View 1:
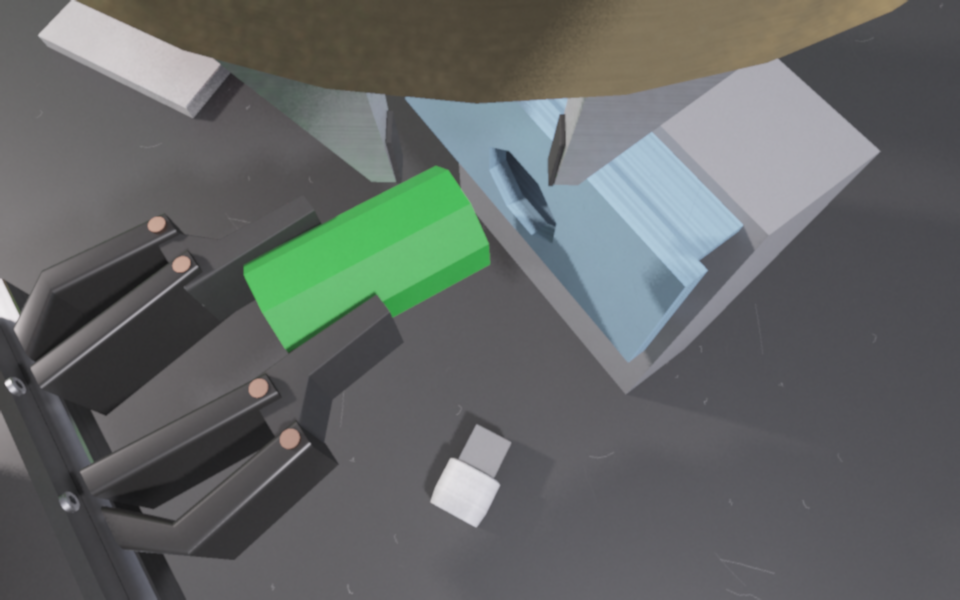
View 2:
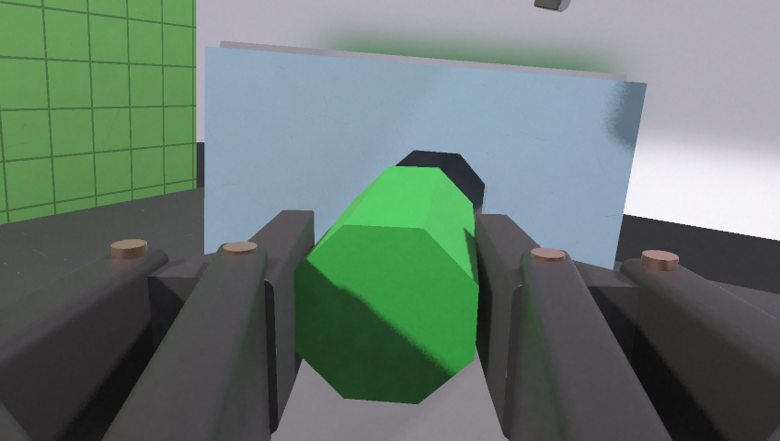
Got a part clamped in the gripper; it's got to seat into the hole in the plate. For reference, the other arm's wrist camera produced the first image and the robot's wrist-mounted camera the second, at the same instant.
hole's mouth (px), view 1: [521, 195]
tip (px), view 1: [462, 215]
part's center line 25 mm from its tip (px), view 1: [385, 255]
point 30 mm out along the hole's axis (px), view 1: [435, 252]
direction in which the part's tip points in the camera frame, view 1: [0.86, -0.48, 0.17]
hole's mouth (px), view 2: [431, 205]
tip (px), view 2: [412, 224]
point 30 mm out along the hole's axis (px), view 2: [438, 234]
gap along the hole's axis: 16.7 mm
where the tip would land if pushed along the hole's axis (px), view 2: [411, 209]
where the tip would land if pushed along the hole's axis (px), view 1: [509, 184]

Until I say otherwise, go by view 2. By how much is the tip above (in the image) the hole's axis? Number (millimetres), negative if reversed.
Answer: -1.1

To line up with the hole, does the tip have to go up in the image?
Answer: yes

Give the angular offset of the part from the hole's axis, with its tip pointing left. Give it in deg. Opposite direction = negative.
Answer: -6

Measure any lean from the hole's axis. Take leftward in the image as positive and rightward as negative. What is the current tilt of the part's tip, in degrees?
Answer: -6°

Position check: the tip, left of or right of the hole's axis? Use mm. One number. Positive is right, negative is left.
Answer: -5.7

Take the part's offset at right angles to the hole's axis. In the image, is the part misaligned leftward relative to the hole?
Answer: Yes

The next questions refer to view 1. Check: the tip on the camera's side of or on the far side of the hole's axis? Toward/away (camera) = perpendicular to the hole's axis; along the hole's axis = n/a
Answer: far side

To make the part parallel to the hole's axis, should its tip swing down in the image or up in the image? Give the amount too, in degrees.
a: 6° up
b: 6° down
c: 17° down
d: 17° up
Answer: a
